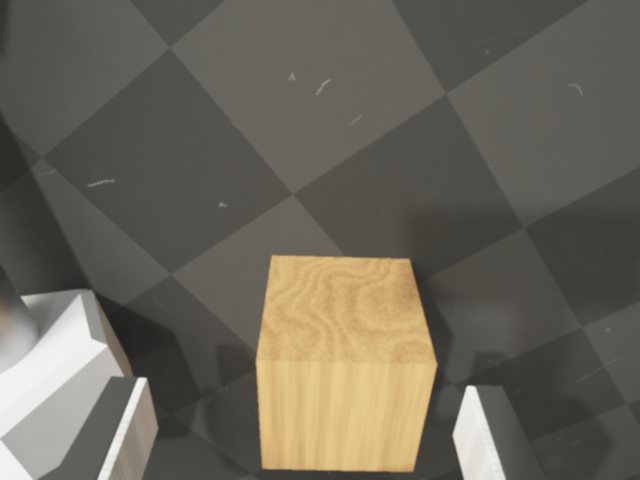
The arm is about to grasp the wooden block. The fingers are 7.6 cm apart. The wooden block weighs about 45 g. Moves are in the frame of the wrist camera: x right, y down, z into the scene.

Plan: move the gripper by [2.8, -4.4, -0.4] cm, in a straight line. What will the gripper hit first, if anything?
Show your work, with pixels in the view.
Path of the gripper's tip: [307, 407] to [422, 230]
Height above the table: 4.3 cm to 2.3 cm
Nothing is in the way.
Answer: Nothing

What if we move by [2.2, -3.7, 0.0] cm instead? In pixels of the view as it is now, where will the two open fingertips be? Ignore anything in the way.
[243, 255] and [548, 264]

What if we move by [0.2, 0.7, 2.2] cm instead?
[184, 403] and [444, 410]

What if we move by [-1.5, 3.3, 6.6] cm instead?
[172, 431] and [371, 436]

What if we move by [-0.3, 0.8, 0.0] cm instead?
[142, 435] and [449, 442]

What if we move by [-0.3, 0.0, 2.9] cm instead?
[174, 370] and [421, 377]
